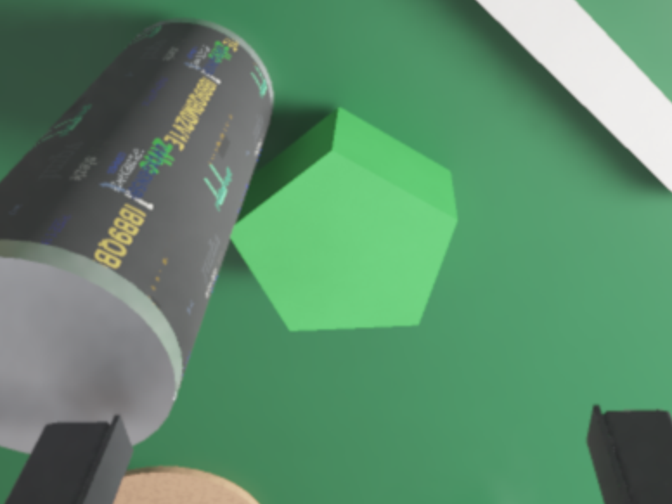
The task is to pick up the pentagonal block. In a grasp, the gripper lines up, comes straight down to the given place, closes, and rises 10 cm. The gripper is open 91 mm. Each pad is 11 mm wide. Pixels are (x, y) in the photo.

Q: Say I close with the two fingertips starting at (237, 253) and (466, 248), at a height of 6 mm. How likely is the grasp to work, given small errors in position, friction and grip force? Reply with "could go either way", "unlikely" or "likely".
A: likely
